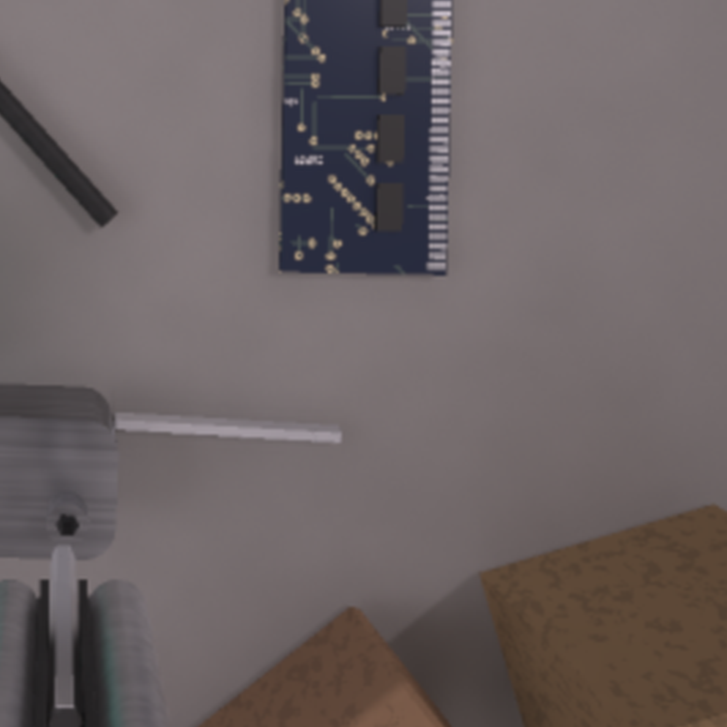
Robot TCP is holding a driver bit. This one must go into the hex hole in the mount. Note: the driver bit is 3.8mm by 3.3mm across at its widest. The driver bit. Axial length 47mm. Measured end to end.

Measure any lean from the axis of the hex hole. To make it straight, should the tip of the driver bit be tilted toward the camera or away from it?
The tip should be tilted 12° toward the camera.
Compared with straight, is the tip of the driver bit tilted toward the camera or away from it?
The tip is tilted 12° away from the camera.
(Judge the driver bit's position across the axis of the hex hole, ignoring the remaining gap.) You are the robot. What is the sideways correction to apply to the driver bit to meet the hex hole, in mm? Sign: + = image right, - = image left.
+0.9 mm
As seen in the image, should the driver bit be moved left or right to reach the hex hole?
Right
